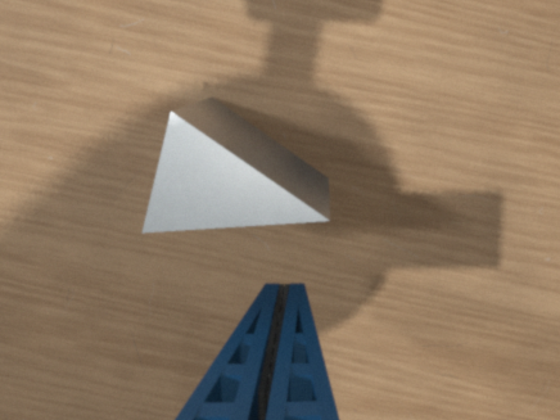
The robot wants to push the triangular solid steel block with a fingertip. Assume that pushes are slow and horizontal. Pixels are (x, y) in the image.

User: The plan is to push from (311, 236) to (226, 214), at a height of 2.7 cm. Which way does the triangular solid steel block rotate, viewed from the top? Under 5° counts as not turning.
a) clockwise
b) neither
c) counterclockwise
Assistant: b
